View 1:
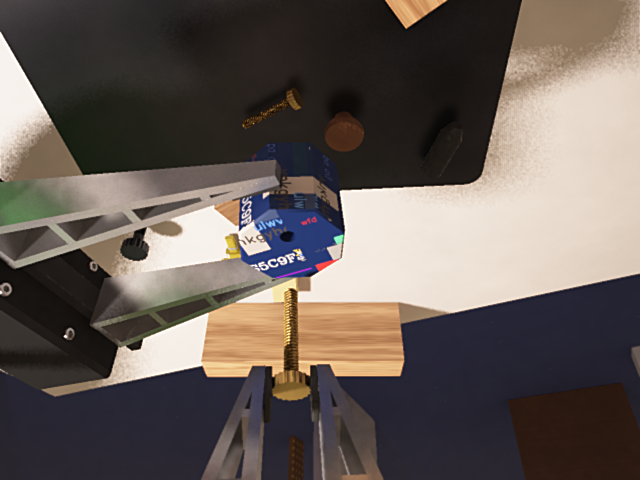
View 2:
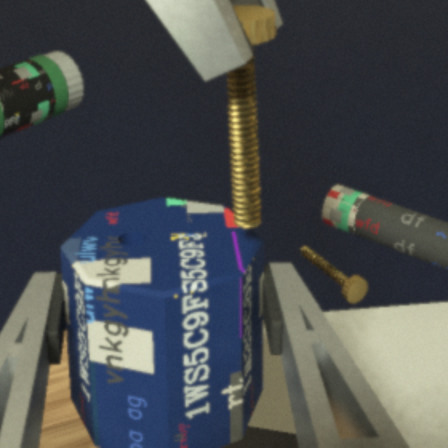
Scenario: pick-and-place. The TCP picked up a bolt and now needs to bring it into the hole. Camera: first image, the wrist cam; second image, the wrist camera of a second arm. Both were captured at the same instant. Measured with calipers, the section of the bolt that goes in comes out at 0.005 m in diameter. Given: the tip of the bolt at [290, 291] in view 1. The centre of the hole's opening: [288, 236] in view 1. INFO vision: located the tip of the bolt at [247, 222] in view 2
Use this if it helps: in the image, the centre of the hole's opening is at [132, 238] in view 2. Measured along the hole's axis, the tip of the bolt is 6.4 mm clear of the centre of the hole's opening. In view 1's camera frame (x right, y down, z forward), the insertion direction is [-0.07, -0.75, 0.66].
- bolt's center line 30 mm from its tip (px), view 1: [291, 367]
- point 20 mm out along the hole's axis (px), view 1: [290, 285]
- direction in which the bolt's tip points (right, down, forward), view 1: [-0.04, -0.73, 0.68]
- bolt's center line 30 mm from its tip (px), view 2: [240, 60]
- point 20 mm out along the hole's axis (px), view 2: [128, 138]
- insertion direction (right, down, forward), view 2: [0.02, 0.96, 0.28]
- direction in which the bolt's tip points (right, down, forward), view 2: [0.06, 0.95, 0.29]
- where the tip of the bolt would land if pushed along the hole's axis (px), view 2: [247, 254]
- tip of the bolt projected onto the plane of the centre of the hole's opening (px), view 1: [290, 277]
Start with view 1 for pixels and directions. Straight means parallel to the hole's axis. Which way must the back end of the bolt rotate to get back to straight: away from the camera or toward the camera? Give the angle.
Away from the camera, 2°
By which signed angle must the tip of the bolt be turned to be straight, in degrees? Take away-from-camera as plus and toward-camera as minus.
-2°
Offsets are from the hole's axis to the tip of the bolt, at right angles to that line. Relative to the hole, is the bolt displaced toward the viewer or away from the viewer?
Away from the viewer
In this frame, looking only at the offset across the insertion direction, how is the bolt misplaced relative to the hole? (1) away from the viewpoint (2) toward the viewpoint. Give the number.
1
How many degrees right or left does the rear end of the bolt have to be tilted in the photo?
2° right.
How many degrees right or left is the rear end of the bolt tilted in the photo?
2° left.
